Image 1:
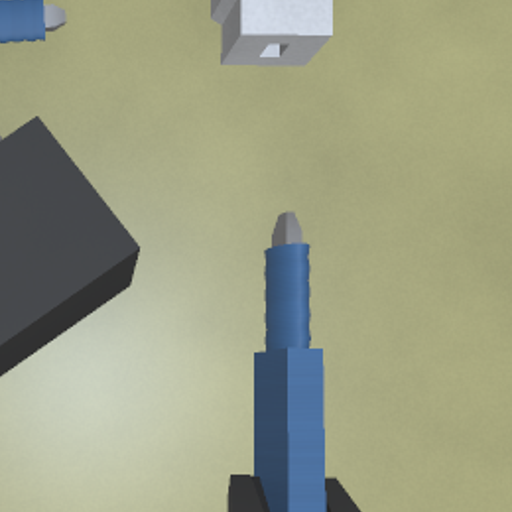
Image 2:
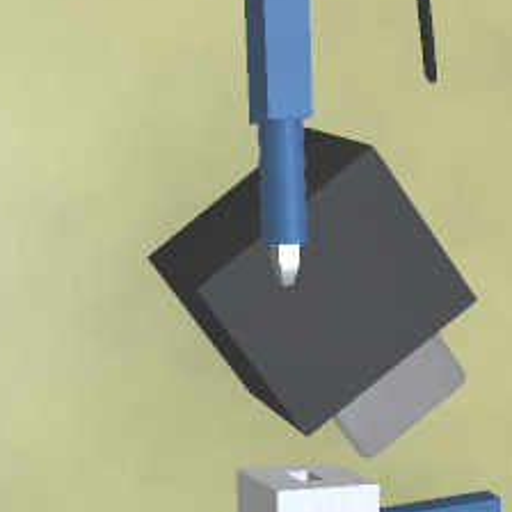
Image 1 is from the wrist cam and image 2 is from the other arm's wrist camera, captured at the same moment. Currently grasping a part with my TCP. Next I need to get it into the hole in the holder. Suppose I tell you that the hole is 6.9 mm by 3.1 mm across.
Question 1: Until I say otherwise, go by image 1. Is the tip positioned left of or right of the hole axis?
right

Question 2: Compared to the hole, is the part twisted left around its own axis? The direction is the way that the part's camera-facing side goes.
no

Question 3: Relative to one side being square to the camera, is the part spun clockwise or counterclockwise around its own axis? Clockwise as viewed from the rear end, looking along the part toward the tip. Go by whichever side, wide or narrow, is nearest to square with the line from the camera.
clockwise
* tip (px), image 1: (286, 213)
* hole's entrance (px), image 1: (274, 50)
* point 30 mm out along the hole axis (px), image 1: (272, 243)
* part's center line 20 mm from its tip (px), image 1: (287, 343)
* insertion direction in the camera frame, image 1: [0.03, -1.00, 0.08]
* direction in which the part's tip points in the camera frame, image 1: [0.01, -1.00, 0.08]
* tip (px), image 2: (286, 284)
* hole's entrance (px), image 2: (305, 475)
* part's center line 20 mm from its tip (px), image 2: (280, 128)
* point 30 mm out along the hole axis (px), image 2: (300, 248)
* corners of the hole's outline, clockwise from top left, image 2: (284, 472), (307, 470), (325, 479), (302, 481)
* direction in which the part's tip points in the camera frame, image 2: [0.06, 0.99, 0.12]
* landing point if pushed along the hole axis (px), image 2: (290, 477)
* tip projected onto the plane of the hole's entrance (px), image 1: (287, 50)

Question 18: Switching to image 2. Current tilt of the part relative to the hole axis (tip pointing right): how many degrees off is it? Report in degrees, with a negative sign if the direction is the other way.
1
